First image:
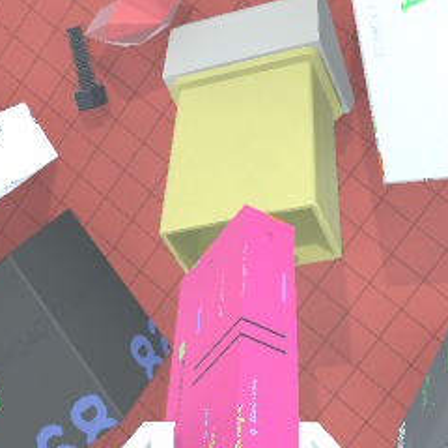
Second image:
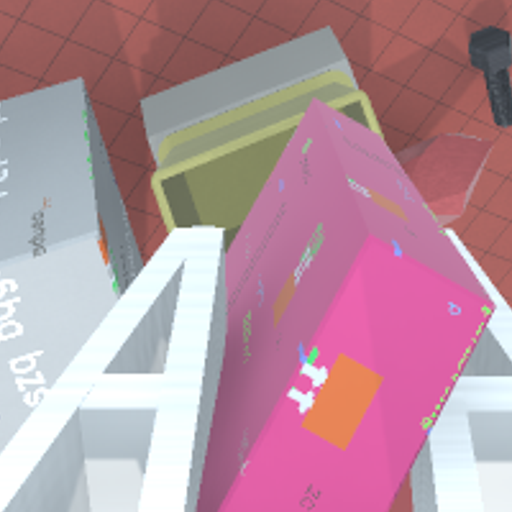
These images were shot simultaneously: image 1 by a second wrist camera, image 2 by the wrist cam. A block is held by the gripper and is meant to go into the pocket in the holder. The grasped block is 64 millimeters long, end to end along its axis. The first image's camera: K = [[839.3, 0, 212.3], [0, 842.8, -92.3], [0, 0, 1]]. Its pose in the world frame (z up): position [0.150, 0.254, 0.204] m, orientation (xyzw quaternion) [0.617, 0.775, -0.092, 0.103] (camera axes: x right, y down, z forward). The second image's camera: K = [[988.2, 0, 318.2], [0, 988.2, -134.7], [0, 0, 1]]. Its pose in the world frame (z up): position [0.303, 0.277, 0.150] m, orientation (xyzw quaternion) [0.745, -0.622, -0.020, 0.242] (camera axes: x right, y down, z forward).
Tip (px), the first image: (235,253)
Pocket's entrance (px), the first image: (250,245)
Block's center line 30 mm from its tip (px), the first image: (228,413)
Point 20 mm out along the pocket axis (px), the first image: (246,350)
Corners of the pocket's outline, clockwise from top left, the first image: (165,235), (311,207), (335,256), (194,280)
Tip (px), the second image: (301,197)
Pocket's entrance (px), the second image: (280,192)
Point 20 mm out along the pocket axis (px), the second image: (287,217)
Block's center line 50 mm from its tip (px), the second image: (330,349)
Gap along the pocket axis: 2 mm
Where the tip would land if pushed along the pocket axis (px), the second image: (300,195)
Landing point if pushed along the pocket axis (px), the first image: (236,243)

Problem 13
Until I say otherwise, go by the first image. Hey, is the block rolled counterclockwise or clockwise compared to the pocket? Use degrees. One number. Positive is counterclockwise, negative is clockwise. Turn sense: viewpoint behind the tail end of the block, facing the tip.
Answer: 39

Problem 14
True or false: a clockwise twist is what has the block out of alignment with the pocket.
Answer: False

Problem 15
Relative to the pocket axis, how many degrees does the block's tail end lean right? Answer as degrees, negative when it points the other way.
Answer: 1

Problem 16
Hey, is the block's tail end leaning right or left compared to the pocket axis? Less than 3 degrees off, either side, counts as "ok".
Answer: ok

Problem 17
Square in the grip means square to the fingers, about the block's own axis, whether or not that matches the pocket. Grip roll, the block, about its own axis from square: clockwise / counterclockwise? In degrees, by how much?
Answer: Clockwise, 29 degrees

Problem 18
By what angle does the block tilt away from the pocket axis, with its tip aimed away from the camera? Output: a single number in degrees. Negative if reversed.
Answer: 6

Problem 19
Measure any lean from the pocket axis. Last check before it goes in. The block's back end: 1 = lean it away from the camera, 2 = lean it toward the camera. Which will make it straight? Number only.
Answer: 1

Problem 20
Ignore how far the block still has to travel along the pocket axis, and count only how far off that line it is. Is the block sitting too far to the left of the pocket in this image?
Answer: Yes

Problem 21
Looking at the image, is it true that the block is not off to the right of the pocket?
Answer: Yes
